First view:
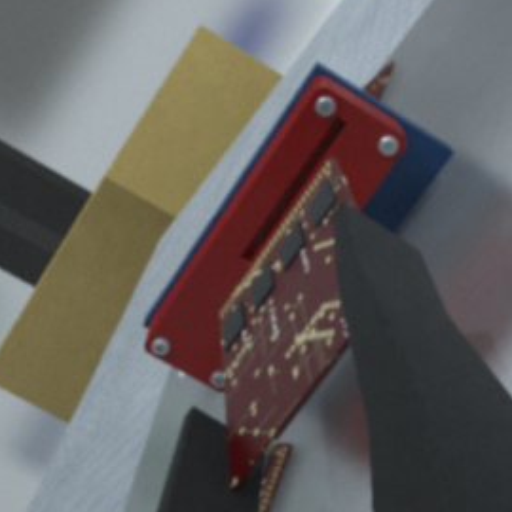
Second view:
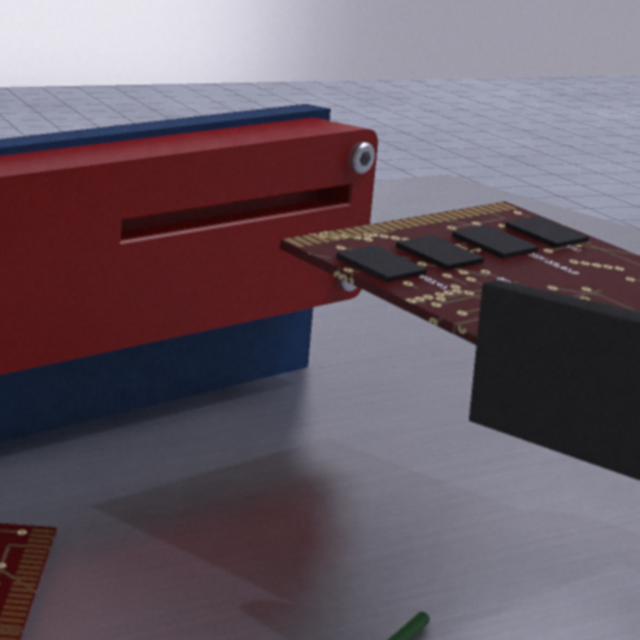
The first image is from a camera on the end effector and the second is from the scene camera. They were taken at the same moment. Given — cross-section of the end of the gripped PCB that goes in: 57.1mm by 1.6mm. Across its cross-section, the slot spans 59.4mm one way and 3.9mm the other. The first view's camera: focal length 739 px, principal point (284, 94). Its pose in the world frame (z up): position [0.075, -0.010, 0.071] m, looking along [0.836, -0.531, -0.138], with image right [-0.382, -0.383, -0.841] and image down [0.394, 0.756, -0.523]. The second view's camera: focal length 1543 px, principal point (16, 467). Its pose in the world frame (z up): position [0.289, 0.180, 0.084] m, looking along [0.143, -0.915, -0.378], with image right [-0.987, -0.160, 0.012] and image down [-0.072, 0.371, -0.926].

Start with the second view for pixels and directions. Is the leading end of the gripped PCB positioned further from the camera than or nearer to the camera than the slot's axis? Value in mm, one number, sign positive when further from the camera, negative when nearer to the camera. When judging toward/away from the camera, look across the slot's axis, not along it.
-1.9
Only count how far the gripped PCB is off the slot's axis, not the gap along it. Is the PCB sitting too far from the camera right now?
No
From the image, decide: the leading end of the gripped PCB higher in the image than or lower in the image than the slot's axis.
Higher
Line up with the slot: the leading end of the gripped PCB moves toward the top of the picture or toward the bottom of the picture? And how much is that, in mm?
5.2 mm down
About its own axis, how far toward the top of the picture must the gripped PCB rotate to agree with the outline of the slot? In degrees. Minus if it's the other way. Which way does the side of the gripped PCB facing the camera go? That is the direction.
-1
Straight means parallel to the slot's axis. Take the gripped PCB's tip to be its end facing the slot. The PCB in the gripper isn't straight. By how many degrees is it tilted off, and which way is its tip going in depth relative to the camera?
3°, tip toward the camera
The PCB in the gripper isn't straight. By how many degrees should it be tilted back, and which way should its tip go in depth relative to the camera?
3°, tip away from the camera
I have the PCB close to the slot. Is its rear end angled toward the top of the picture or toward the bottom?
Bottom
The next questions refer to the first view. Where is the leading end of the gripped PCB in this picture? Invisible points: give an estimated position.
(276, 237)
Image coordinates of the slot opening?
(292, 192)
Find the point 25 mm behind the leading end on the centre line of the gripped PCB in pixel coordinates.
(286, 288)
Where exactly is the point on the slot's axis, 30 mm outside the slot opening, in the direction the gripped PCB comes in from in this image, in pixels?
(292, 232)
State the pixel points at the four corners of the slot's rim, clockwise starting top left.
(337, 117), (347, 123), (250, 263), (240, 257)
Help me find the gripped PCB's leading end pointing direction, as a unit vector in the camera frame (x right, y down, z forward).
[-0.12, -0.33, 0.94]
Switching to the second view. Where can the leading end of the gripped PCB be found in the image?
(397, 223)
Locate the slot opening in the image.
(242, 211)
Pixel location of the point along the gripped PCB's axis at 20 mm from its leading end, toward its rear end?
(489, 263)
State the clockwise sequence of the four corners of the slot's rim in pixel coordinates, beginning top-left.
(122, 220), (351, 184), (349, 203), (122, 241)
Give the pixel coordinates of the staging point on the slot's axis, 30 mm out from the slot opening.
(358, 243)
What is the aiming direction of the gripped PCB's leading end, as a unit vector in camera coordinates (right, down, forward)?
[-0.58, -0.44, 0.69]
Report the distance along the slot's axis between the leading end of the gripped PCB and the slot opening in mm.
38.6 mm
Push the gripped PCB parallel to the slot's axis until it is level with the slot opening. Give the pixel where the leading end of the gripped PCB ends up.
(243, 183)
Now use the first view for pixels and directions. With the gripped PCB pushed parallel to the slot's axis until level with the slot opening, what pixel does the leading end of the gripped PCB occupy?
(278, 184)
